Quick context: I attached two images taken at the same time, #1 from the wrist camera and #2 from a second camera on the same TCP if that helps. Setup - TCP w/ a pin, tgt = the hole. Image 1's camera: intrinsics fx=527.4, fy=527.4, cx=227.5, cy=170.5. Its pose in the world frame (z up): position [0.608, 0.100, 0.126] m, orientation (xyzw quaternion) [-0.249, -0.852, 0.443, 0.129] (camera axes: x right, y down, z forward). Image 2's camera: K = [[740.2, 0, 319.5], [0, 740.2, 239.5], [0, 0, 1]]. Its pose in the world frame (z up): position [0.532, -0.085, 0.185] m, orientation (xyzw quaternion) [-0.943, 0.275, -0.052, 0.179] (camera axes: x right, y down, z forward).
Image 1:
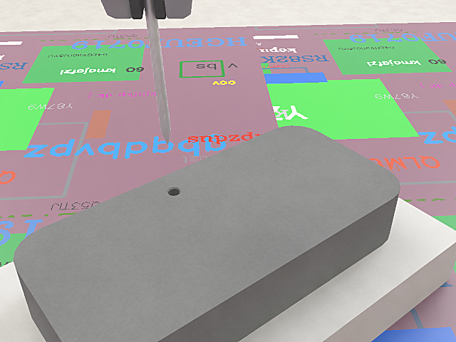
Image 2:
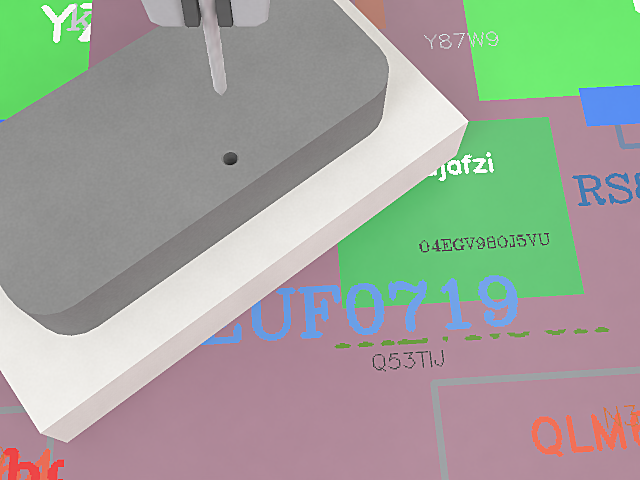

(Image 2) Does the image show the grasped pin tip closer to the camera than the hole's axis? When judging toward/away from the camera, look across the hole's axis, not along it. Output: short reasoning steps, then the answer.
Image 2: bottom at (221, 94), hole at (230, 157)
Image 1: bottom at (167, 144), hole at (174, 191)
Let g be the gap along the axis, d the offset away from image 2's camera, and s the offset to the right in image 2
s ≈ 1.3 mm
In image 2 it looks 12.9 mm out along the axis: 0.48 g + 0.88 d - 0.01 s = 12.9
In image 1 it looks 12.0 mm out along the axis: 0.8 g - 0.6 d - 0.07 s = 12.0
Solving: g = 18.5 mm, d = 4.6 mm
Final answer: No
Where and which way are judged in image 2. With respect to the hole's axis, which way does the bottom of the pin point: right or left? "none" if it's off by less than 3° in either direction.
none
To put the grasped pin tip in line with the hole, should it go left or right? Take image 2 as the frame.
Left
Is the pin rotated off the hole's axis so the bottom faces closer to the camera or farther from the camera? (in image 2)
Farther
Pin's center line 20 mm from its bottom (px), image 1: (157, 66)
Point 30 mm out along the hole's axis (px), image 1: (166, 95)
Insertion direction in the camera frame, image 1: [0.00, 0.82, 0.57]
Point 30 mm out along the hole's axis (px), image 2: (212, 83)
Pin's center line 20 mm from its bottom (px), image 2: (214, 50)
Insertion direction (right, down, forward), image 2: [0.00, 0.37, 0.93]
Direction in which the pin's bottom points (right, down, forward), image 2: [-0.07, 0.21, 0.98]
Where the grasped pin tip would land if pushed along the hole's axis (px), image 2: (231, 139)
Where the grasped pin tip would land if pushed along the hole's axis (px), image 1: (172, 201)
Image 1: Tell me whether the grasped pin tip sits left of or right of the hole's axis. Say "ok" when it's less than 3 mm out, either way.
ok
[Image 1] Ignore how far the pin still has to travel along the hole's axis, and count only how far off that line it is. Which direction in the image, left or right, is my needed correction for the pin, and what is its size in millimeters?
Right, 0.8 mm
